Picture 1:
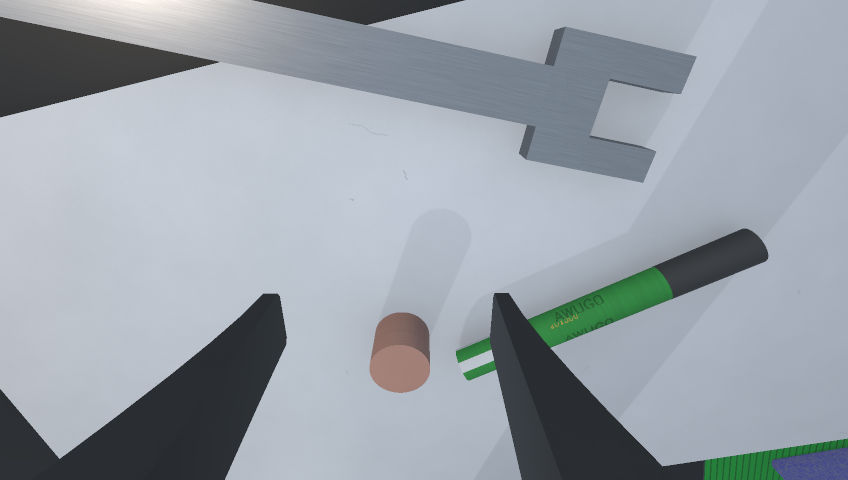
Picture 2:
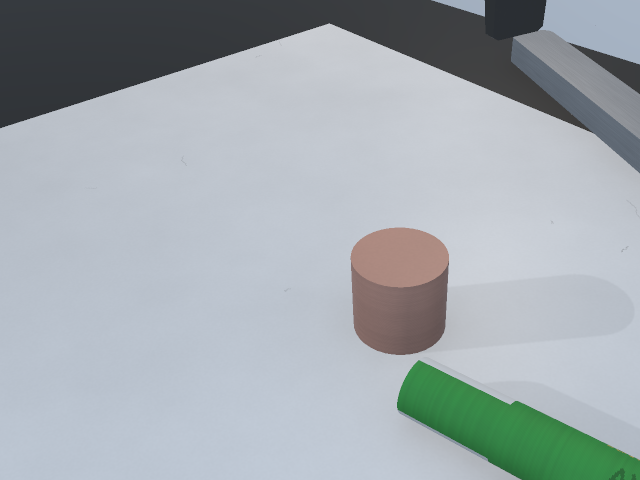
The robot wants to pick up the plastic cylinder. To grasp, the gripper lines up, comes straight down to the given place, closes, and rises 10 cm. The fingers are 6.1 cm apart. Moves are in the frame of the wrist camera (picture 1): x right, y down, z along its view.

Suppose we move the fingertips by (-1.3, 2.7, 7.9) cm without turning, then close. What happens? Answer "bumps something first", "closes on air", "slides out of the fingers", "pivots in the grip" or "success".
success
